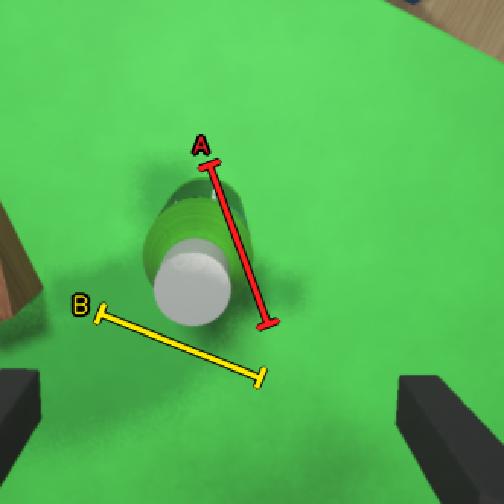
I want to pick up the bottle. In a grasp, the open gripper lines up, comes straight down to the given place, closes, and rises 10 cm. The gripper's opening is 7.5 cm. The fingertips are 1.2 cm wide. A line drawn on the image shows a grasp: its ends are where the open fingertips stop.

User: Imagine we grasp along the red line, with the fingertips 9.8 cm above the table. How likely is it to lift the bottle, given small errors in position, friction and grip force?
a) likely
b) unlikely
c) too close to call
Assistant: b
